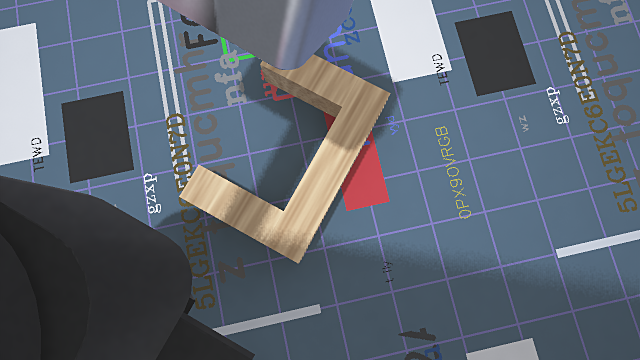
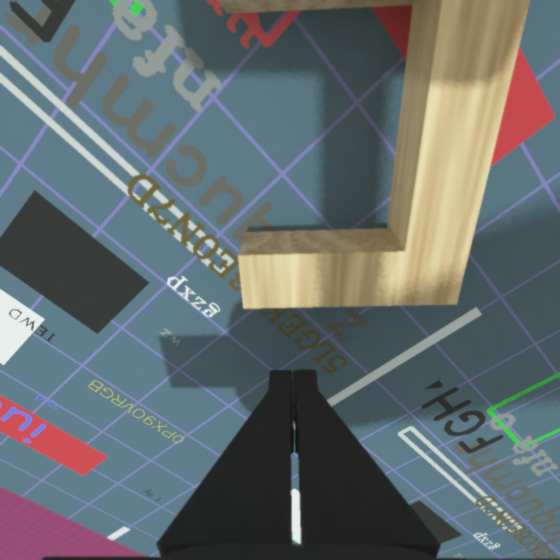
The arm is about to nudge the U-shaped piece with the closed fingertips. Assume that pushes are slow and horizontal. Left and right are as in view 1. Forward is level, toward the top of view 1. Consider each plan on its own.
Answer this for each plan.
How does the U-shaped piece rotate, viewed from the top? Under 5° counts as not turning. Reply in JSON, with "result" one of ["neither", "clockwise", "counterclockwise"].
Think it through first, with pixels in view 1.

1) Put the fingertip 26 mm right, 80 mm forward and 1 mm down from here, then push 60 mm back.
Center of mass: [301, 155]
Path: [231, 119] to [227, 242]
Looking along the push, its line passes 35 mm right of the center of mass.
Pushing on the right turns it counterclockwise.
Answer: {"result": "counterclockwise"}

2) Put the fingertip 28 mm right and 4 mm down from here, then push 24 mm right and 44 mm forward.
Center of mass: [301, 155]
Path: [230, 282] to [283, 188]
The line of the push goes through the center of mass.
That leaves almost no lever to turn it.
Answer: {"result": "neither"}

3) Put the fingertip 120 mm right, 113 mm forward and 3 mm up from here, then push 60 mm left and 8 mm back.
Center of mass: [301, 155]
Path: [420, 52] to [301, 67]
Looking along the push, its line passes 43 mm right of the center of mass.
Pushing on the right turns it counterclockwise.
Answer: {"result": "counterclockwise"}

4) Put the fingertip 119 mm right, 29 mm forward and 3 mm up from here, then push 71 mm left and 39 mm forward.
Center of mass: [301, 155]
Path: [426, 219] to [275, 139]
The line of the push goes through the center of mass.
That leaves almost no lever to turn it.
Answer: {"result": "neither"}

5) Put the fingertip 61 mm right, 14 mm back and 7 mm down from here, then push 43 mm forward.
Center of mass: [301, 155]
Path: [300, 313] to [302, 221]
The line of the push goes through the center of mass.
That leaves almost no lever to turn it.
Answer: {"result": "neither"}
